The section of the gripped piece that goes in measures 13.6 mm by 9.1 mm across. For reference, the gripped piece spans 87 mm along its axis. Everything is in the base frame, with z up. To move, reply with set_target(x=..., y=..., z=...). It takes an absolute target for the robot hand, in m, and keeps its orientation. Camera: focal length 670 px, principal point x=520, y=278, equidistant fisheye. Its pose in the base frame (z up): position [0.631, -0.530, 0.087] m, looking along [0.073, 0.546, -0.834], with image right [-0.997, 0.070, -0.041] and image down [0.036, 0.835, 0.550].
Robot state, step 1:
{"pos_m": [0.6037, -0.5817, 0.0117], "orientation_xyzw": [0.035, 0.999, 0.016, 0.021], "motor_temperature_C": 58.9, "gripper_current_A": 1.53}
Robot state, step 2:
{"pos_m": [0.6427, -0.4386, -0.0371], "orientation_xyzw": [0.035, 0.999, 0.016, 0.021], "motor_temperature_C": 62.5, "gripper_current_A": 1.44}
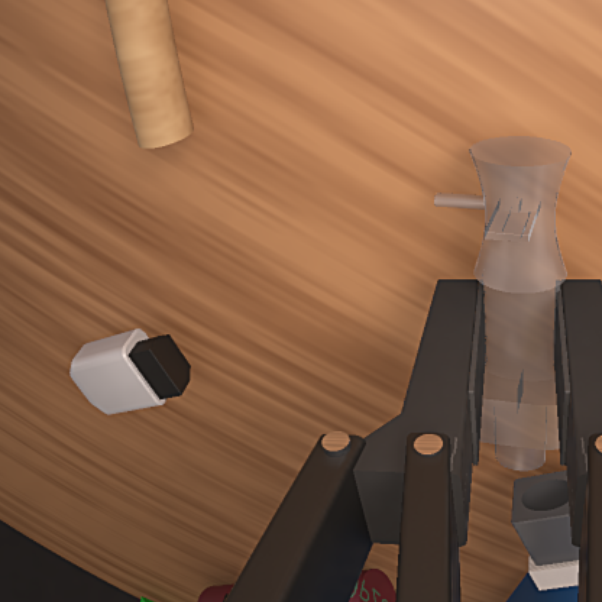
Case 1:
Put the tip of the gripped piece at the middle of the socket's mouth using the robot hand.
set_target(x=0.6358, y=-0.4253, z=-0.0349)

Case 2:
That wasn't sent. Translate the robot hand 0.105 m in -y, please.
set_target(x=0.6427, y=-0.5436, z=-0.0371)
